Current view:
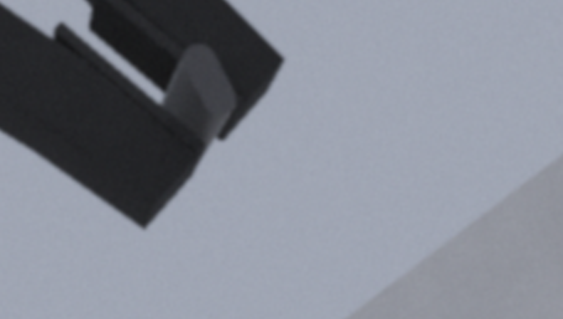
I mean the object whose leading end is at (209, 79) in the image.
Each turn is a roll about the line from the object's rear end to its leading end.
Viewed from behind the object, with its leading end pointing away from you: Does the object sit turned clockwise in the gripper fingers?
no
